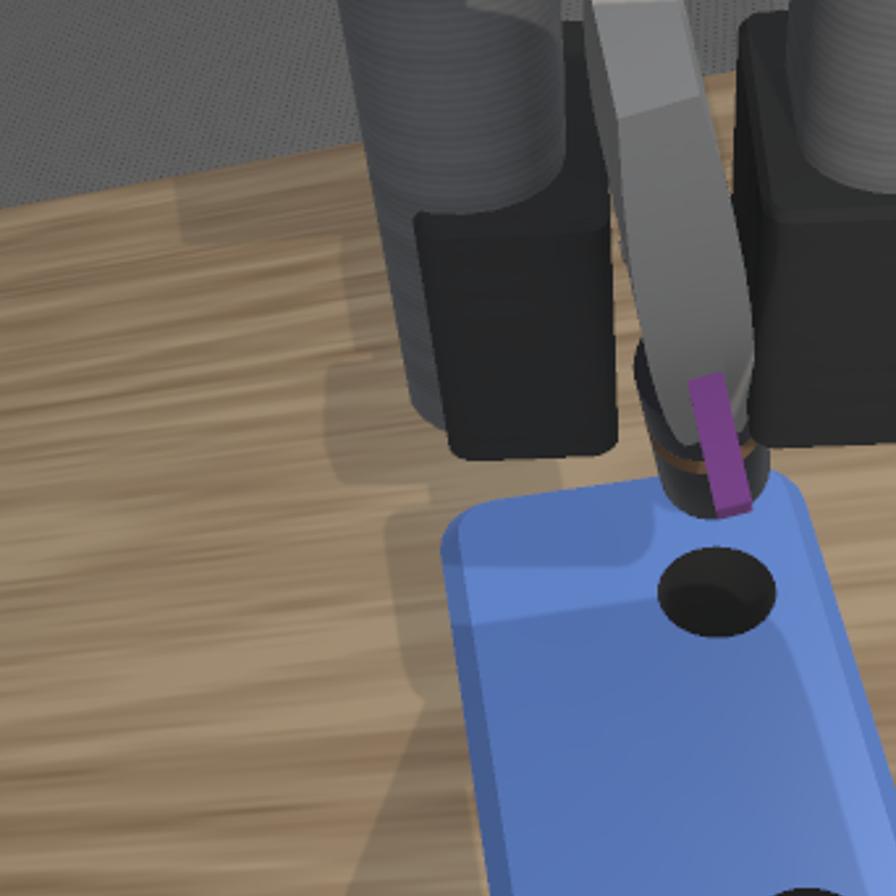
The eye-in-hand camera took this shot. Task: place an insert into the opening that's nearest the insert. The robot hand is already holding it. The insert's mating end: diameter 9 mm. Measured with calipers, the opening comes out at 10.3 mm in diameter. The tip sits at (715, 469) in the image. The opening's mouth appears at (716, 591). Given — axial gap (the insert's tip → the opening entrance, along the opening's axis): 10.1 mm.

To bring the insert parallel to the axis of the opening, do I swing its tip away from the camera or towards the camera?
towards
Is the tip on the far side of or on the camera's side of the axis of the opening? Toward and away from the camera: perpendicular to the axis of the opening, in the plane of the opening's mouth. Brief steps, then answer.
Tip at (715, 469), opening at (716, 591)
Gap along the axis ≈ 10.1 mm
Pushed straight in, it lands at (711, 557)
Its miss has a component of 33.6 px away from the camera
Scale that way ≈ 8.76 px/mm
Offset = 33.6 / 8.76 = 3.8 mm
Answer: far side
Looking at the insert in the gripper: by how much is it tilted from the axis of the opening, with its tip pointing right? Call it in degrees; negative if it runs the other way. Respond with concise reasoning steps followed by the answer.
Tip at (715, 469)
30 mm back along its center line: (676, 240)
If it were straight, that would be at (730, 101)
The difference has a component of 46.5 px left
At about 16.3 px/mm, that's 46.5 / 16.3 = 2.9 mm
Its tail end leans asin(2.9 / 30) = 6° that way, so its tip points right
Answer: 6
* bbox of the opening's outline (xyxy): [657, 546, 776, 638]
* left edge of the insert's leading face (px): (662, 470)
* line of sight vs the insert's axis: 26 degrees
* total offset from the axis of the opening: 3.9 mm
